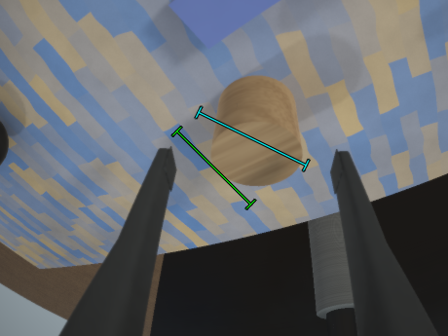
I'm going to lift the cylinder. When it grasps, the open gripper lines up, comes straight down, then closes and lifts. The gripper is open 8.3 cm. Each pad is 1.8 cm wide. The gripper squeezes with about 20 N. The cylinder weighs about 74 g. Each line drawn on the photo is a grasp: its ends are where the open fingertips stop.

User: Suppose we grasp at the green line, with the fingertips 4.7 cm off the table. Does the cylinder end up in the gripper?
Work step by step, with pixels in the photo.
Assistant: Open fingertips: (176, 131) and (250, 204)
Way in: clear.
The fingers overlap it by 0.2 cm from their tips.
They only catch its edge, so the first finger pushes it aside.
Answer: No
